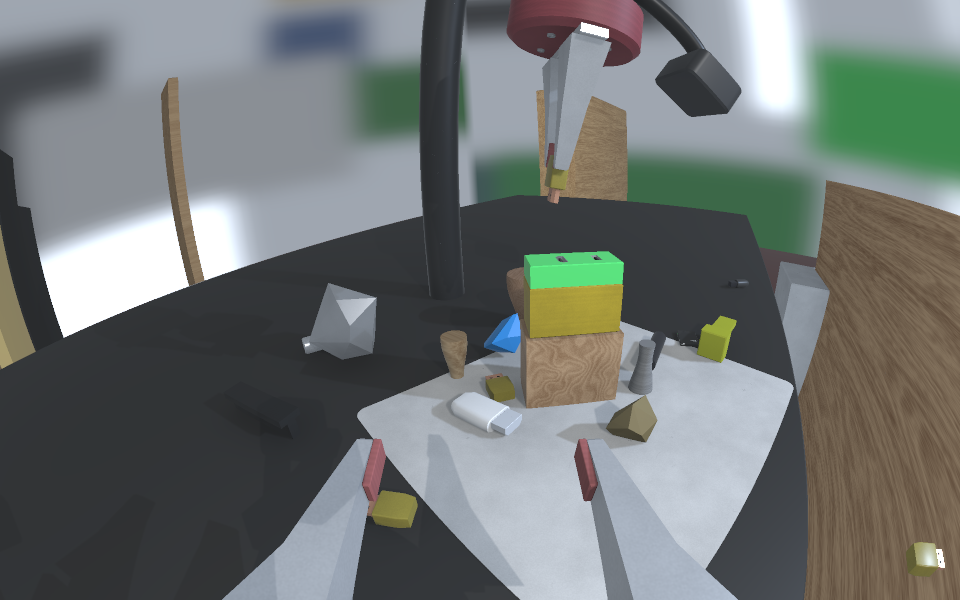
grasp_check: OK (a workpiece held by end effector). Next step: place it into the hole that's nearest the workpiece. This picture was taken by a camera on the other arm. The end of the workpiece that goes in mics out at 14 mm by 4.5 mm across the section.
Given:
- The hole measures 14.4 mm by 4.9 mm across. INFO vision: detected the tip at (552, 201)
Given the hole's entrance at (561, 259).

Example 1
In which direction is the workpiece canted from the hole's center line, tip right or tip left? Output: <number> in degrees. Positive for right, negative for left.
-10

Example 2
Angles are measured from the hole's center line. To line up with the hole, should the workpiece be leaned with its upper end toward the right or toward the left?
Its upper end should be leaned toward the left.

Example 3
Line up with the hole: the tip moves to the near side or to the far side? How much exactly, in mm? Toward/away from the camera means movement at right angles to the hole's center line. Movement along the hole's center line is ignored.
Unclear from this view: probably between 1 mm to the far side and 12 mm to the far side. I'd look again from closer, or from another side.

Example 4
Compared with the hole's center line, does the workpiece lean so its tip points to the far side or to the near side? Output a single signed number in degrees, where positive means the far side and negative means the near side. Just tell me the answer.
-2

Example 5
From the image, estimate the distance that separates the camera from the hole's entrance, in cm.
25.6 cm

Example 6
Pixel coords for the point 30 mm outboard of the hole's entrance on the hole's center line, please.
(561, 214)

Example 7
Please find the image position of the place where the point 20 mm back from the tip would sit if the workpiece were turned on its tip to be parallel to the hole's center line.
(551, 170)

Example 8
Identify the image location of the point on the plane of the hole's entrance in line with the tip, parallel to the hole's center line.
(552, 261)
